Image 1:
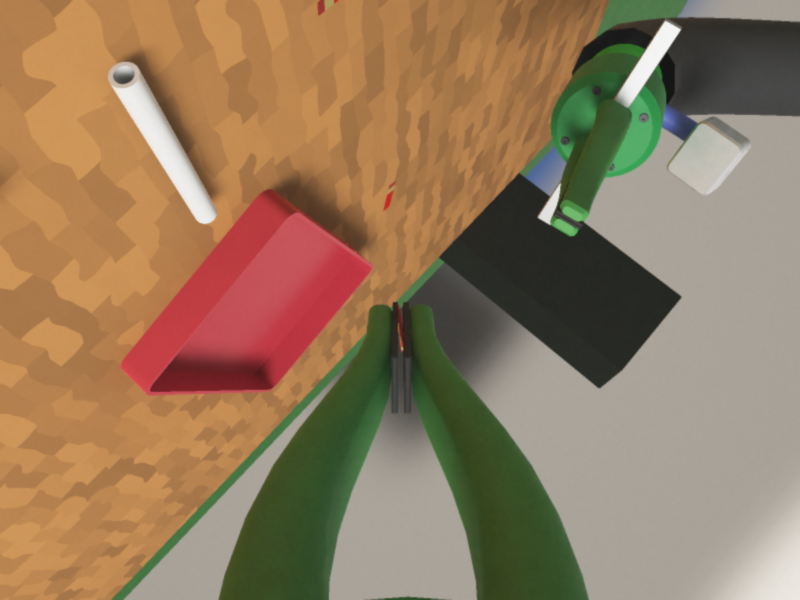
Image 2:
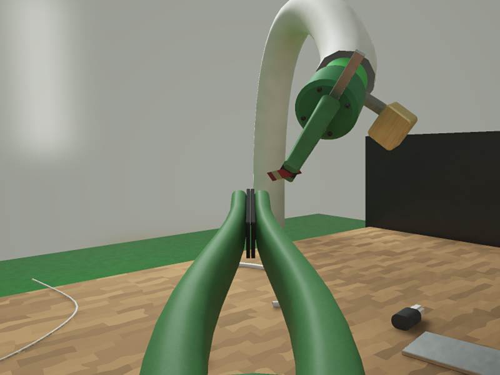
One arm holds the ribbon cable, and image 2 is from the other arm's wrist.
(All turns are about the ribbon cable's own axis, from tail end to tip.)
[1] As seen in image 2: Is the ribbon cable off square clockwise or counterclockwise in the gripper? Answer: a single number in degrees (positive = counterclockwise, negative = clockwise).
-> -8.4
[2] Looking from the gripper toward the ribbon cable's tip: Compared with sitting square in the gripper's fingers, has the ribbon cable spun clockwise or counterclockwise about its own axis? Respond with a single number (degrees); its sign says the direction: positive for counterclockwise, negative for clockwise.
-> 8.4
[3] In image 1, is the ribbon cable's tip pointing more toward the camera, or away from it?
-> Away
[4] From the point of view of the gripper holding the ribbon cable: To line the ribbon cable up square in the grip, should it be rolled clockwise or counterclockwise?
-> Clockwise
